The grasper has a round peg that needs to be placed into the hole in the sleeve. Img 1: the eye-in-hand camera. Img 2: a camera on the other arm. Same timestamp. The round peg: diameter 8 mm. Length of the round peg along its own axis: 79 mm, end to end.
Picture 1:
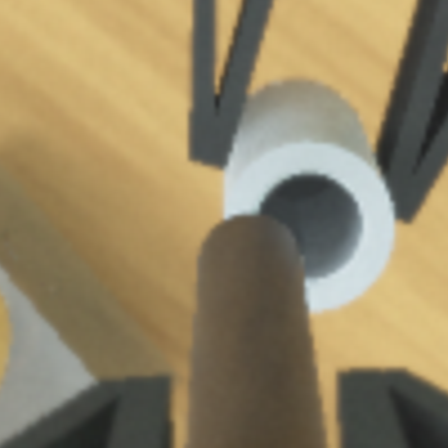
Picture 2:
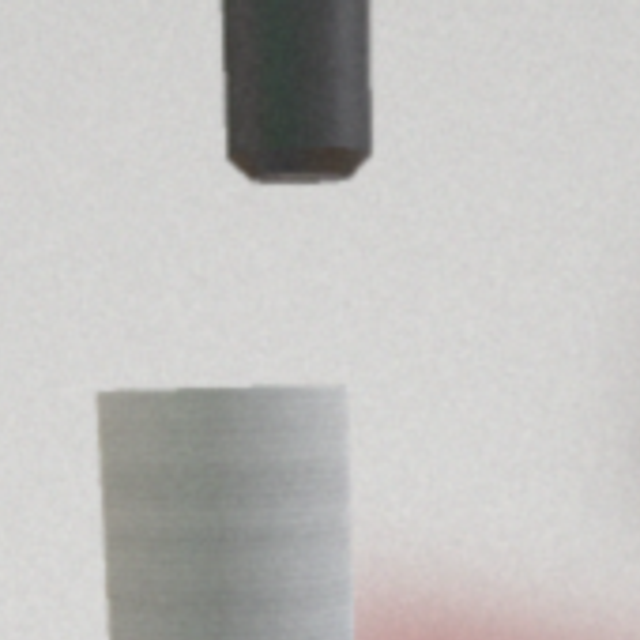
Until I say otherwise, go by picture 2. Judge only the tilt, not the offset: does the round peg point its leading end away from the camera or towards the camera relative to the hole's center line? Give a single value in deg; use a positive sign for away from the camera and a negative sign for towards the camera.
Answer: 0
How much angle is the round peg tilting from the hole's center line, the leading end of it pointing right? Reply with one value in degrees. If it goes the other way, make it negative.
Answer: 0
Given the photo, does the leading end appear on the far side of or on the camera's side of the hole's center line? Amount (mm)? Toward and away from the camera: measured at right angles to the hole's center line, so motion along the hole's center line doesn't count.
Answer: 1.9 mm to the far side
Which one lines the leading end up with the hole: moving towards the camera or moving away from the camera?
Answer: towards
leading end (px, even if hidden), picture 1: x=249, y=261
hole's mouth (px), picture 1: x=309, y=227
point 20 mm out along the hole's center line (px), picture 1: x=317, y=280
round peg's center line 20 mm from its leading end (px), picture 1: x=251, y=321
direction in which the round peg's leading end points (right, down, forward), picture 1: [-0.04, -0.33, 0.94]
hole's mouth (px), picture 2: x=223, y=388
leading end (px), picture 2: x=300, y=178
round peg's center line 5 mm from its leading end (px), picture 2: x=297, y=81
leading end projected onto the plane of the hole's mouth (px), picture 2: x=305, y=386
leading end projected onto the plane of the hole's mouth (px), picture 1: x=248, y=233
